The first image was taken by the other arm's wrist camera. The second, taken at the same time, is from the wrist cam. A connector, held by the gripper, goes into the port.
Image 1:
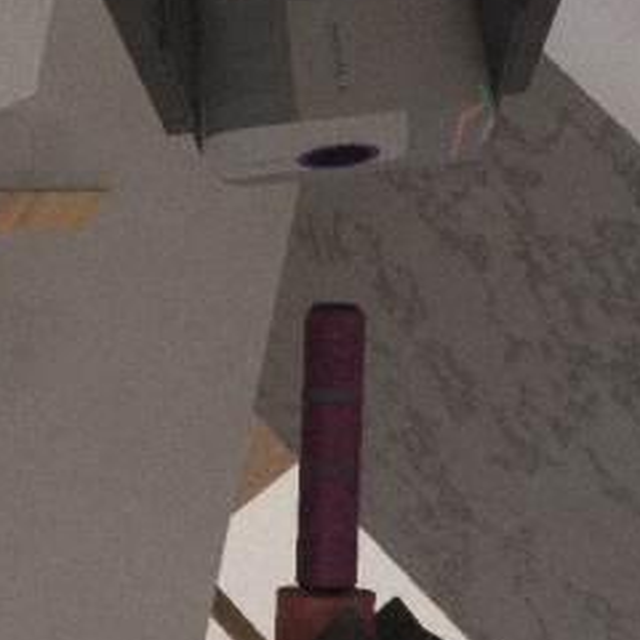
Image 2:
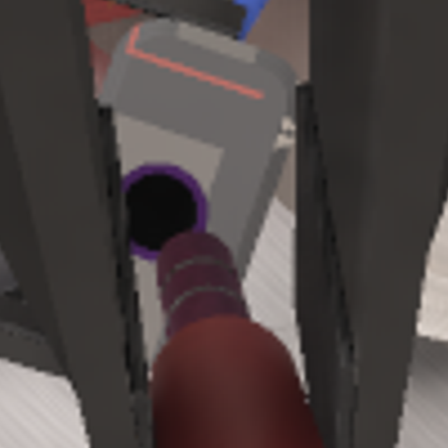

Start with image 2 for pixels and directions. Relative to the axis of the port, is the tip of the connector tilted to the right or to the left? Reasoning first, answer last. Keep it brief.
Tip at x=194, y=265
30 mm back along its center line: x=223, y=387
If it were straight, that would be at x=208, y=311
The difference has a component of 15.0 px to the right
At about 14.91 px/mm, that's 15.0 / 14.91 = 1.0 mm
Its rear end leans asin(1.0 / 30) = 2° that way, so its tip points to the left
Final answer: Left
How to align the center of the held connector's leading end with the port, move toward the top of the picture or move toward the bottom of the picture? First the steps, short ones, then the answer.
Tip at x=194, y=265, port at x=158, y=212
Gap along the axis ≈ 14.8 mm
Pushed straight in, it lands at x=188, y=248
Its miss has a component of 36.1 px toward the bottom of the picture
Scale that way ≈ 11.4 px/mm
Offset = 36.1 / 11.4 = 3.2 mm
Final answer: Up
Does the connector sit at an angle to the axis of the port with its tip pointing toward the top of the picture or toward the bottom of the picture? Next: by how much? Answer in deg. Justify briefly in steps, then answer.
Tip at x=194, y=265
30 mm back along its center line: x=223, y=387
If it were straight, that would be at x=208, y=311
The difference has a component of 77.9 px toward the bottom of the picture
At about 14.77 px/mm, that's 77.9 / 14.77 = 5.3 mm
Its rear end leans asin(5.3 / 30) = 10° that way, so its tip points toward the top of the picture
Final answer: Up, 10°
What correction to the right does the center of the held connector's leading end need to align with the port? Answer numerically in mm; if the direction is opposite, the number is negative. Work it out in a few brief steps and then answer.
Tip at x=194, y=265, port at x=158, y=212
Gap along the axis ≈ 14.8 mm
Pushed straight in, it lands at x=188, y=248
Its miss has a component of 30.3 px to the right
Scale that way ≈ 11.46 px/mm
Offset = 30.3 / 11.46 = 2.6 mm
Final answer: -2.6
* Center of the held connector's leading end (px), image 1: x=335, y=304
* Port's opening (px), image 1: x=338, y=156
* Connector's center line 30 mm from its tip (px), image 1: x=325, y=591
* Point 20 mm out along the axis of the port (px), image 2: x=162, y=232
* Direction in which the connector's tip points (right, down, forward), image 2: [-0.10, -0.37, 0.92]
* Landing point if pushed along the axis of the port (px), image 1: x=319, y=168
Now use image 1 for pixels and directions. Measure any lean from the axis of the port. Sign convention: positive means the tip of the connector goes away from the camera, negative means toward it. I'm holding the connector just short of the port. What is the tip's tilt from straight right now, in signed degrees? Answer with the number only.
-5
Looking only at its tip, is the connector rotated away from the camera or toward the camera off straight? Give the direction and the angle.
Toward the camera, 5°
